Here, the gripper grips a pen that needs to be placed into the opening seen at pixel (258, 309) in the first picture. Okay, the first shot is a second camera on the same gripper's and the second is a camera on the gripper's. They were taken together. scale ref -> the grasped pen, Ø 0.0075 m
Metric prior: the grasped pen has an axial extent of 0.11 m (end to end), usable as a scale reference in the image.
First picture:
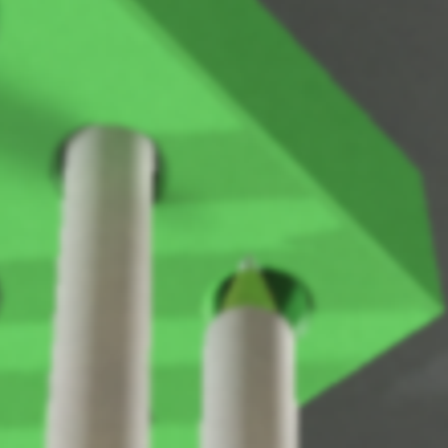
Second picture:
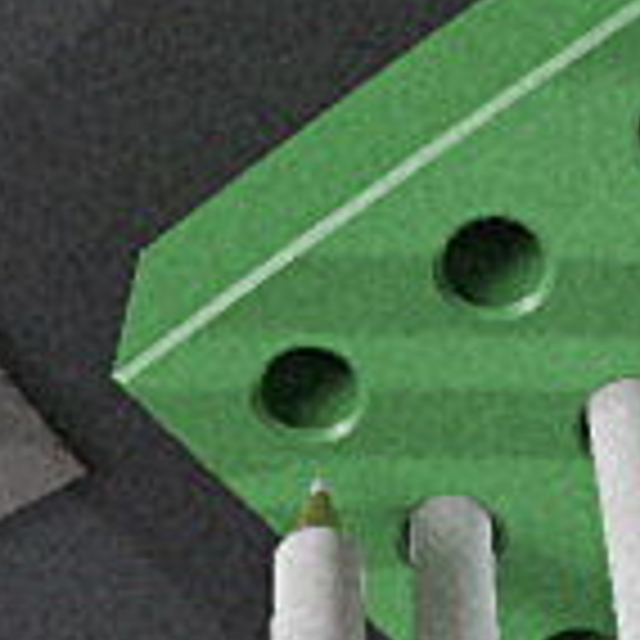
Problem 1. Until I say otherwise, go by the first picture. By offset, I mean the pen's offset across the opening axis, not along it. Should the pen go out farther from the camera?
Yes
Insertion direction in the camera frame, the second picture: [0.03, -0.67, 0.74]
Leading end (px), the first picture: (248, 258)
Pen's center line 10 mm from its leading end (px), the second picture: (319, 549)
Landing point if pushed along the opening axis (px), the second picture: (320, 466)
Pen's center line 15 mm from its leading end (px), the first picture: (248, 364)
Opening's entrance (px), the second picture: (309, 394)
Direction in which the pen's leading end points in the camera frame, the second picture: [0.00, -0.67, 0.74]

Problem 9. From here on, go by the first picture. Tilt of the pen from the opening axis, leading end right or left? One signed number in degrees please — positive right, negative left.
1.8

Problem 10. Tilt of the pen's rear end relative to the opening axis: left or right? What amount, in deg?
1.8° left
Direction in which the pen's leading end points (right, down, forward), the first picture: [0.00, -0.67, 0.74]
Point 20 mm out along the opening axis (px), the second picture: (300, 530)
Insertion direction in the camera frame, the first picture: [-0.03, -0.67, 0.74]
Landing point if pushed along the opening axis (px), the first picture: (247, 242)
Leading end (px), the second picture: (319, 481)

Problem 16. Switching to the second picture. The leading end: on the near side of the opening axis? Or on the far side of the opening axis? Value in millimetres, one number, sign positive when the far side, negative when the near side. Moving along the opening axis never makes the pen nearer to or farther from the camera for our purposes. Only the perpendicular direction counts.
7.7
